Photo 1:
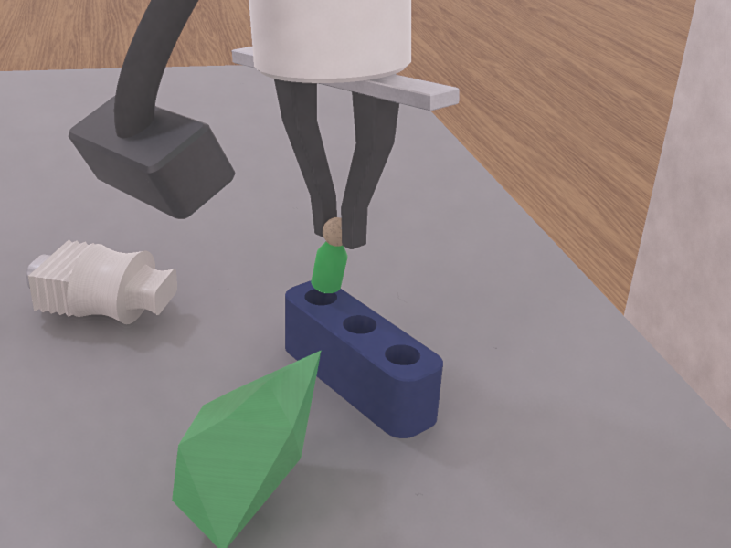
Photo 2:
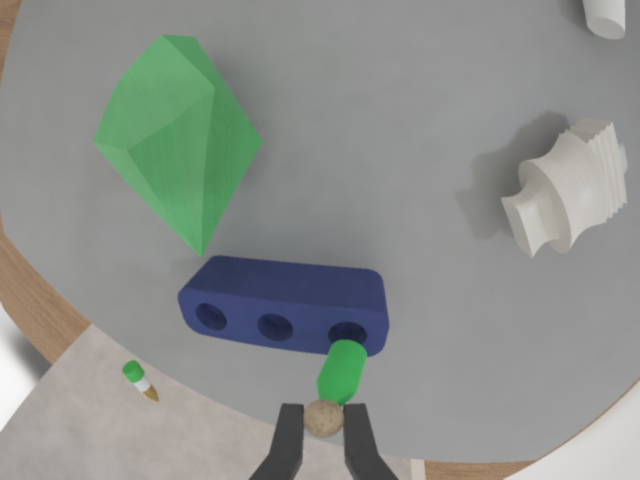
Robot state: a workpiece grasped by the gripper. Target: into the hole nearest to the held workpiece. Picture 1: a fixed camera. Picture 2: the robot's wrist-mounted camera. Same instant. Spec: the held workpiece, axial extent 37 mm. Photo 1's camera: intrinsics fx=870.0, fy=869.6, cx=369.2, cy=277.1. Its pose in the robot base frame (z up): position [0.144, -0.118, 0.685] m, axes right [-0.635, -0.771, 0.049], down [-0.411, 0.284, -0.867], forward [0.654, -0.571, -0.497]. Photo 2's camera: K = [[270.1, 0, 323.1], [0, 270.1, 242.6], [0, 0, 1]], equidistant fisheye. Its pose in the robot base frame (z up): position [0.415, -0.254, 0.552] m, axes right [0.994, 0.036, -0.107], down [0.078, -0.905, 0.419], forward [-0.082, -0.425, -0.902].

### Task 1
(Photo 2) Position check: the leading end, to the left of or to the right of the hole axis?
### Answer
right
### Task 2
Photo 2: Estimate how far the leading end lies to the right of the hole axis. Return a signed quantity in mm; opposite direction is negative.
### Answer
+1.0
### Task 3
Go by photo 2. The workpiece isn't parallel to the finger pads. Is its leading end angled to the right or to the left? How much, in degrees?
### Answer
19° right
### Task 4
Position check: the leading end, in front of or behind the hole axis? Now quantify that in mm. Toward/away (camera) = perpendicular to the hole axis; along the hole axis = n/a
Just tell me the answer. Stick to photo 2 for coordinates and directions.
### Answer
3.8 mm behind
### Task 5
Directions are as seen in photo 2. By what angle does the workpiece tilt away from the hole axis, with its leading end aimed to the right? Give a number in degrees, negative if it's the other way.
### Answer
+12
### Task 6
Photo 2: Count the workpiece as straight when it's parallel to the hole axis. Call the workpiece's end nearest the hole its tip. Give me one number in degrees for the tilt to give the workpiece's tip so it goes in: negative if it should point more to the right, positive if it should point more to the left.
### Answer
+12°
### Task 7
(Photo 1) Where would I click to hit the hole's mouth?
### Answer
(320, 296)
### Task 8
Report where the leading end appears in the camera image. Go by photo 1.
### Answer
(326, 283)
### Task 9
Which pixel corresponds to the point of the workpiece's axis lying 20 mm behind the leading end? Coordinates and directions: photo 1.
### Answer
(333, 250)
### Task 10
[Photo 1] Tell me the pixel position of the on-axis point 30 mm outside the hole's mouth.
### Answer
(322, 239)
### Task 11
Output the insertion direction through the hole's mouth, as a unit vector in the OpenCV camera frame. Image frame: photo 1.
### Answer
[-0.05, 0.87, 0.50]
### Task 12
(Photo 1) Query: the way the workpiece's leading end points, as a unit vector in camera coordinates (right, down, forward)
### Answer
[-0.19, 0.76, 0.62]
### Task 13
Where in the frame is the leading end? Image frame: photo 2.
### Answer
(349, 352)
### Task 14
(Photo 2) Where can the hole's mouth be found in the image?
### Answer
(347, 336)
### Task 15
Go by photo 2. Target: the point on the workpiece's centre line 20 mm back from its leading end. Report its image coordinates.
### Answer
(333, 393)
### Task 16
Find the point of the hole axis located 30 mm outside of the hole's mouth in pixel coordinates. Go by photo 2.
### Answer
(343, 401)
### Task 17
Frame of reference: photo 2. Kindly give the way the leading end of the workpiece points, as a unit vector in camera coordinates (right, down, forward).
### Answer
[0.32, -0.40, 0.86]
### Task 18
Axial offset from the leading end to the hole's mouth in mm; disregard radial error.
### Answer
5.1 mm
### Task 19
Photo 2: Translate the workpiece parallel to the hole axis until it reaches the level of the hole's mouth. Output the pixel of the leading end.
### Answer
(349, 342)
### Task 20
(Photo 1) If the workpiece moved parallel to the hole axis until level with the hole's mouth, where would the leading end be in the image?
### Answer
(325, 293)
